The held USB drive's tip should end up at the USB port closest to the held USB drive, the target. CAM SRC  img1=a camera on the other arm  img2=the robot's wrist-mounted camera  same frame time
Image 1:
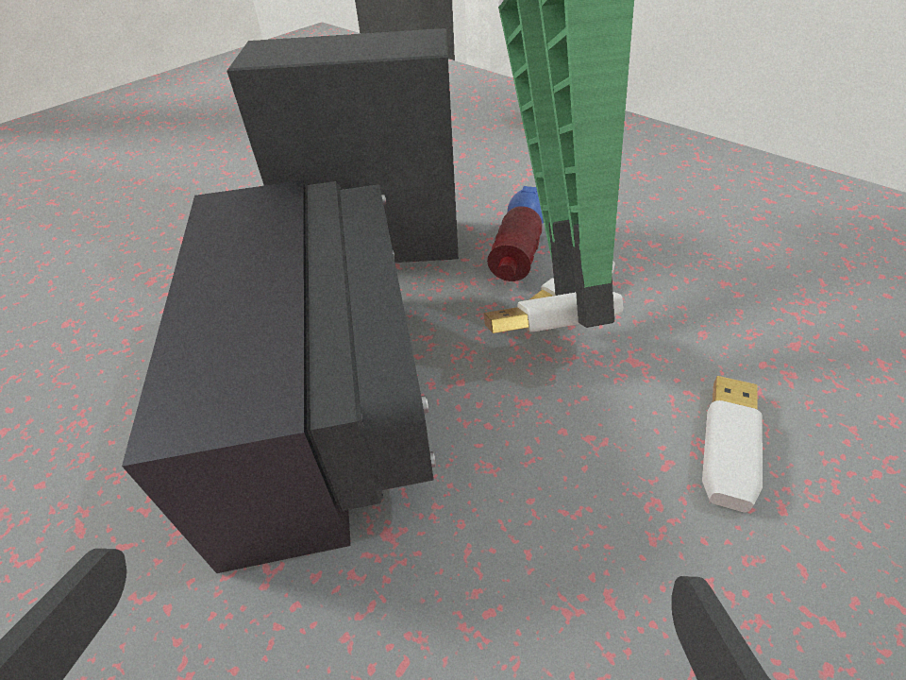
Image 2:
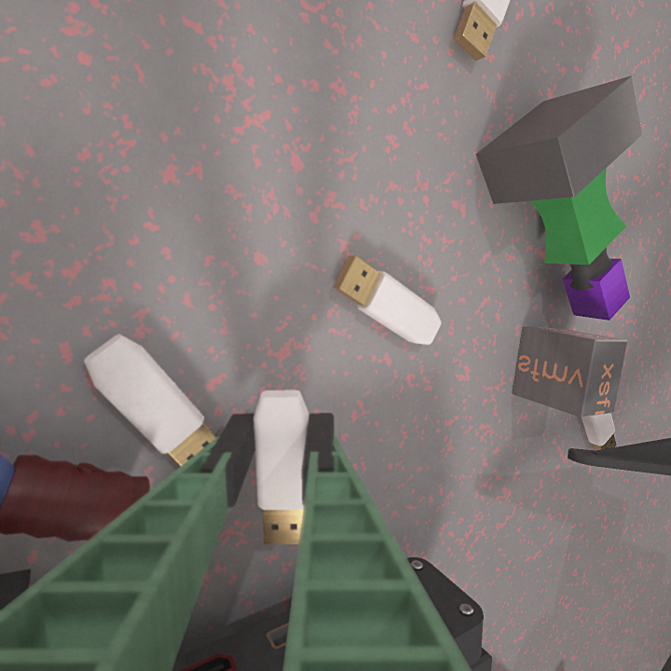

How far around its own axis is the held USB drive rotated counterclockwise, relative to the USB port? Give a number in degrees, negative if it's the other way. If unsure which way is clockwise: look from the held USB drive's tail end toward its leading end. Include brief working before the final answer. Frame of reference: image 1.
Across its leading end, its midline runs from (487, 316) to (488, 329)
Matched to the USB port, that would run from (487, 317) to (487, 327)
So it's rolled about 30° clockwise
Answer: -30
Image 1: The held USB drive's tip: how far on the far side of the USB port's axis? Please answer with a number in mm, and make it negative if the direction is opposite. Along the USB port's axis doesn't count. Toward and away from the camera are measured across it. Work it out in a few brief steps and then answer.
Image 1: leading end at (487, 322), USB port at (404, 325)
Image 2: leading end at (285, 539), USB port at (292, 631)
Let g be the gap along the axis, d the offset away from image 1's camera, and s the offset downward in image 1
s ≈ 3.8 mm
In image 1 it looks 26.7 mm out along the axis: 1.0 g - 0.02 d = 26.7
In image 2 it looks -1.0 mm across the axis (right is positive): -0.94 d + 0.34 s = -1.0
Solving: g = 26.7 mm, d = 2.4 mm
Answer: 2.4
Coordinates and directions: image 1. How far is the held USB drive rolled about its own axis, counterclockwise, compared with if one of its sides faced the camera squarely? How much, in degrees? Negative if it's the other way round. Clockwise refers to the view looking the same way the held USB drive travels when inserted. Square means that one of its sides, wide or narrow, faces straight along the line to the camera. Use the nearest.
14
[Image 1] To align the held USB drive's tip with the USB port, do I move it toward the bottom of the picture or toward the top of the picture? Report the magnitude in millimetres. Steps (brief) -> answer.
Leading end at (487, 322), USB port at (404, 325)
Gap along the axis ≈ 26.8 mm
Pushed straight in, it lands at (406, 336)
Its miss has a component of 11.9 px toward the bottom of the picture
Scale that way ≈ 3.15 px/mm
Offset = 11.9 / 3.15 = 3.8 mm
Answer: 3.8 mm up
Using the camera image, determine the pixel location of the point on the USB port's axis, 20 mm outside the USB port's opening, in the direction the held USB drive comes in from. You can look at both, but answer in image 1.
(466, 314)
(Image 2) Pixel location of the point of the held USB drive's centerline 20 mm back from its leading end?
(283, 475)
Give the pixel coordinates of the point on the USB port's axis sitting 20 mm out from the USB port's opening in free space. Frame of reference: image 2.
(290, 570)
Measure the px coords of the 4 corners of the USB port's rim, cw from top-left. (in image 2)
(268, 634), (307, 616), (315, 628), (275, 647)
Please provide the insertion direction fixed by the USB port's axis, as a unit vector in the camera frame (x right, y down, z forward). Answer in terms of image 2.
[0.01, 0.98, 0.20]
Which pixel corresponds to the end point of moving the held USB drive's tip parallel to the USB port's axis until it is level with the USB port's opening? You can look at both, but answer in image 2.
(288, 619)
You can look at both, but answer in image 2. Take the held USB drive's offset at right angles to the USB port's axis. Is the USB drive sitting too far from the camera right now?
Yes
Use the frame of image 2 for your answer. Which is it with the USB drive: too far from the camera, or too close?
Too far from the camera, 4.4 mm.
